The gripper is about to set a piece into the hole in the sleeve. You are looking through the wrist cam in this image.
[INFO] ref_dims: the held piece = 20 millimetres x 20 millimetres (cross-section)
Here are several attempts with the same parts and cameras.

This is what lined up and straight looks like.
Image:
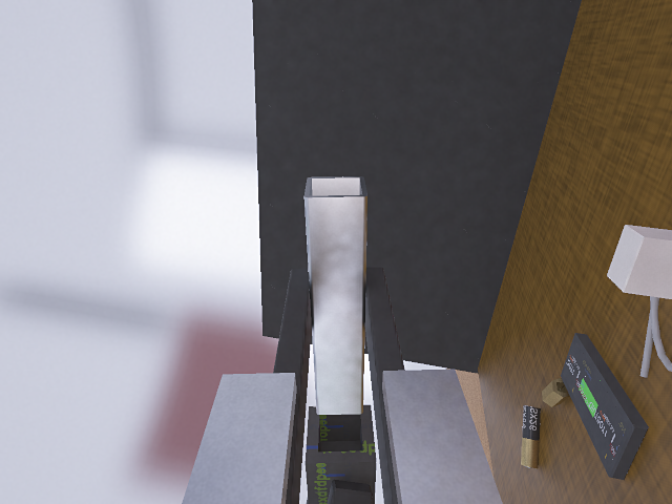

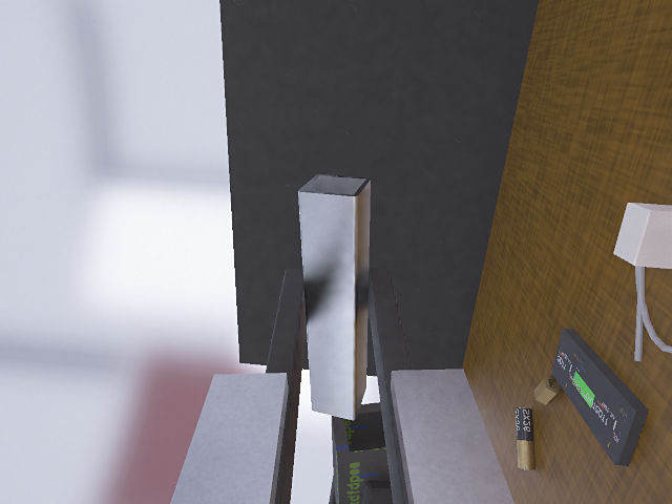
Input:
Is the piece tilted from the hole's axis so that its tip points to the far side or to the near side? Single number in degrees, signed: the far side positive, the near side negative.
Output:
2
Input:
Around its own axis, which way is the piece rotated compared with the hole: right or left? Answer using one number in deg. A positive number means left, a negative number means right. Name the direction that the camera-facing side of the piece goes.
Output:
23
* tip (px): [339, 398]
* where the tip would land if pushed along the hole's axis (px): [340, 425]

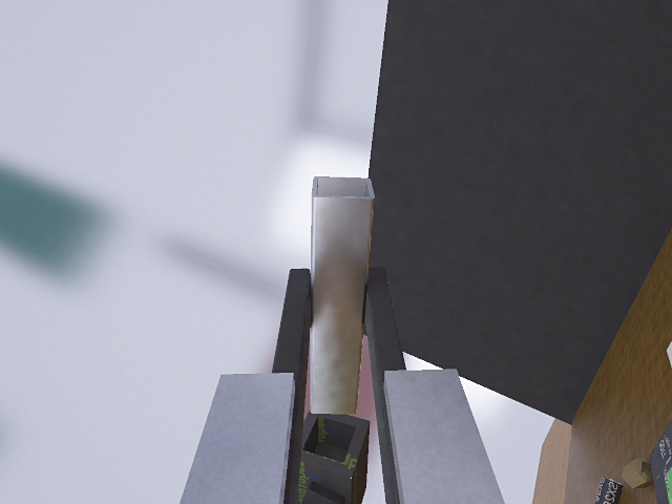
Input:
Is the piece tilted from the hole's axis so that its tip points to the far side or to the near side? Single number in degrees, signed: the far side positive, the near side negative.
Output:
0
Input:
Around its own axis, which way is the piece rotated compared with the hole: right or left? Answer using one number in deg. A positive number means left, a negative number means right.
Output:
-20
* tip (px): [333, 395]
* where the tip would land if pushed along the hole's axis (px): [333, 439]

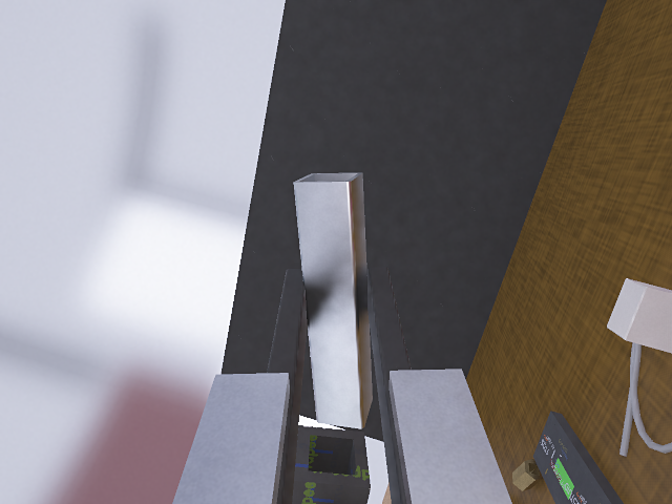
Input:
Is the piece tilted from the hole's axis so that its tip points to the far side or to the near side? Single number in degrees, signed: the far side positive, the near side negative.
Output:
2
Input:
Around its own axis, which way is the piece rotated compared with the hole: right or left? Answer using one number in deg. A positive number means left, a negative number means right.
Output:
17
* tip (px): [345, 409]
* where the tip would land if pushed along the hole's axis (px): [337, 453]

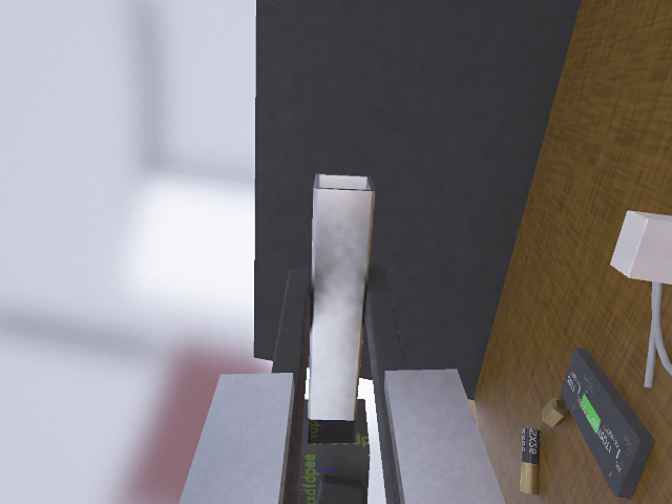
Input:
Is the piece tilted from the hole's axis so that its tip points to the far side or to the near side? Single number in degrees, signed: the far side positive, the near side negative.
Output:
0
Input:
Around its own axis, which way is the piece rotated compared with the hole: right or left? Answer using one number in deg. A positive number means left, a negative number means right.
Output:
0
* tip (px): [332, 402]
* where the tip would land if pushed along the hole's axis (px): [332, 420]

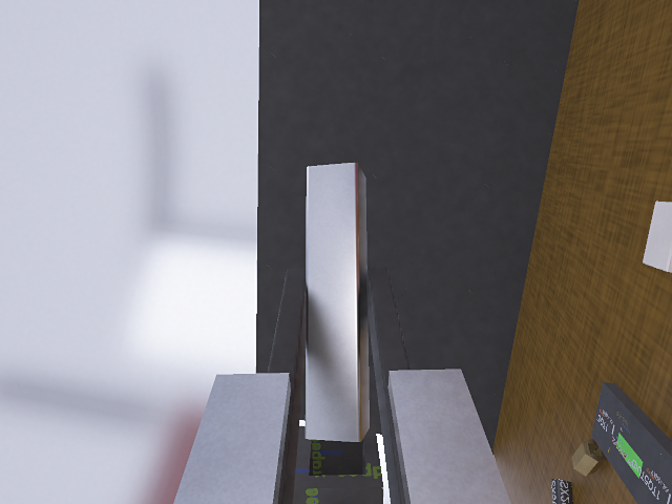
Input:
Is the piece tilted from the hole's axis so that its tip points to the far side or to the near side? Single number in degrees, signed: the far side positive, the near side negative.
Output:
-25
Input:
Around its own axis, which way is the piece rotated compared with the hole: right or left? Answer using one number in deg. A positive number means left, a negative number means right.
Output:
14
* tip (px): [338, 432]
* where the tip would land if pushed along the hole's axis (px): [339, 457]

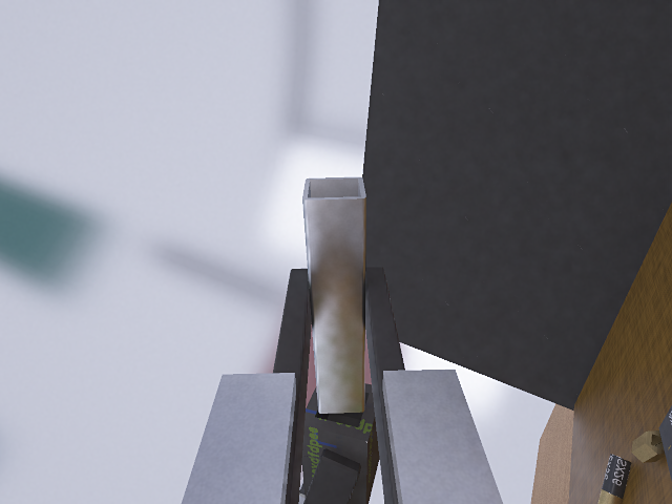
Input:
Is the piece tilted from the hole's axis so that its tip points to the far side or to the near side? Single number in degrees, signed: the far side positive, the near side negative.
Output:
1
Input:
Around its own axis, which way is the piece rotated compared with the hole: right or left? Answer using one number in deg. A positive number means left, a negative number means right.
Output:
-18
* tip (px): [341, 394]
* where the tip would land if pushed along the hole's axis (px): [341, 409]

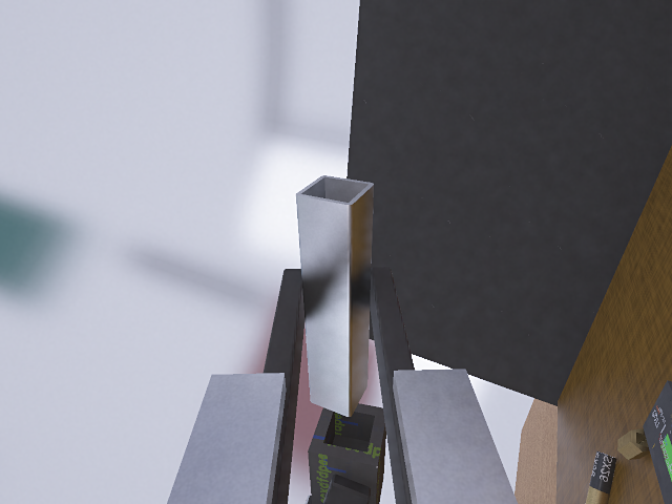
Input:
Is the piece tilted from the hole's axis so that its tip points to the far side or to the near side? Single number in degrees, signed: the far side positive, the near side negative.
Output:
2
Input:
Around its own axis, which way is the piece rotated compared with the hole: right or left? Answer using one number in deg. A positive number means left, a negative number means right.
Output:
12
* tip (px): [339, 392]
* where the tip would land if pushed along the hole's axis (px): [340, 425]
